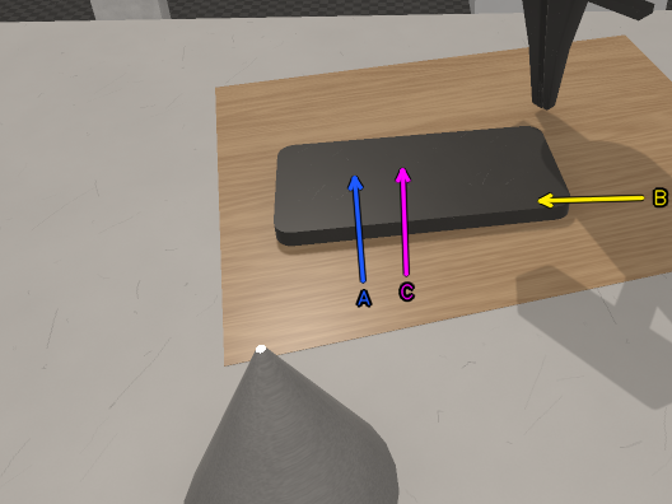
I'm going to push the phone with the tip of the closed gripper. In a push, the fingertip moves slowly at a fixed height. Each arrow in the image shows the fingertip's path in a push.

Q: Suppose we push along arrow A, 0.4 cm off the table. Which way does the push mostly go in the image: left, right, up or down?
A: up

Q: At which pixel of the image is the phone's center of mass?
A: (419, 180)

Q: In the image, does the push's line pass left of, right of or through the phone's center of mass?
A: Left of it

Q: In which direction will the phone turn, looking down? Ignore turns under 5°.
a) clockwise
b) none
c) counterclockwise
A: a
